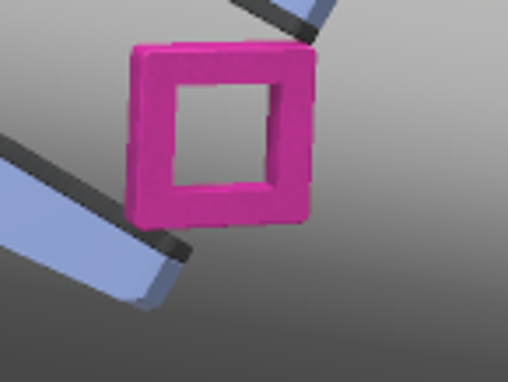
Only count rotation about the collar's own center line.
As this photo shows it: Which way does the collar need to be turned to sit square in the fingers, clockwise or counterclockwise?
clockwise
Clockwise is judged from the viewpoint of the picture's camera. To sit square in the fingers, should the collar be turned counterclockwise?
no
